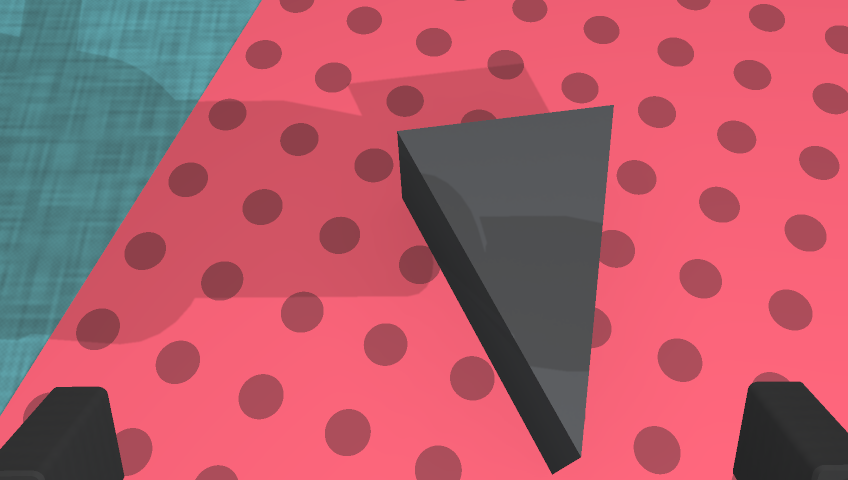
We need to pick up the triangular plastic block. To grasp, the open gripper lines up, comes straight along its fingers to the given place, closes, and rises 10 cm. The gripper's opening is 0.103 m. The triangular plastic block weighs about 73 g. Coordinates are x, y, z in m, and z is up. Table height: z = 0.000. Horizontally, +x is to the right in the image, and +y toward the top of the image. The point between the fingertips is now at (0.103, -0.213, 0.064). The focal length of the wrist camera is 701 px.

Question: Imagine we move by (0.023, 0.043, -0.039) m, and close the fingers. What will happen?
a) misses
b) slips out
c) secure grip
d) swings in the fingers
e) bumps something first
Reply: c

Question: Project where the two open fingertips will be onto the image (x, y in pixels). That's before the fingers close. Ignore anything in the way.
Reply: (307, 276) and (736, 272)

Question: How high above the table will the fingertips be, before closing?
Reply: 0.026 m
